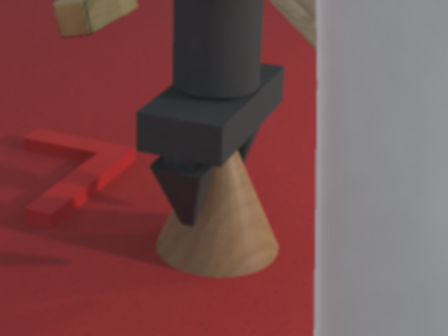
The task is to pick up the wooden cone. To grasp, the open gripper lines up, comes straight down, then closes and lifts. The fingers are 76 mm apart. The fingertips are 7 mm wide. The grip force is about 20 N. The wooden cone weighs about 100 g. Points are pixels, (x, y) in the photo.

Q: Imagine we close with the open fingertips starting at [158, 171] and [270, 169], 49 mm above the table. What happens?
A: It slips out as the fingers close.
